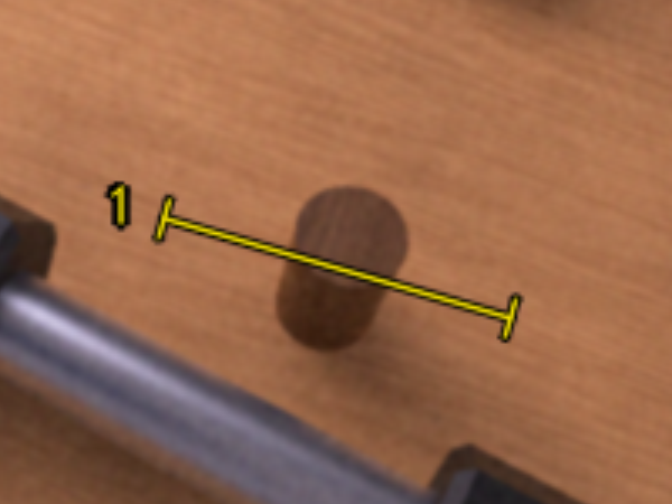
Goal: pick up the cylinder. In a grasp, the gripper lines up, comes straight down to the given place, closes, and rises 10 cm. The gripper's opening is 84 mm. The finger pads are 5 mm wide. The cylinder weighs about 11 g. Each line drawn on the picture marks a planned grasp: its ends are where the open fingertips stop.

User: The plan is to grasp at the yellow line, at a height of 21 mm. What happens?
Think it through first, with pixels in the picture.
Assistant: Open fingertips: (164, 218) and (510, 318)
Way in: clear.
The fingers overlap it by 18 mm from their tips.
Width at the pads: 24 mm
Once gripped, the pads press on it head-on.
Weight: about 11 g
Center of mass: (336, 272), 1 mm horizontally from the middle of where it's gripped
The pads can hold that.
Answer: It's held firmly, and lifts cleanly.
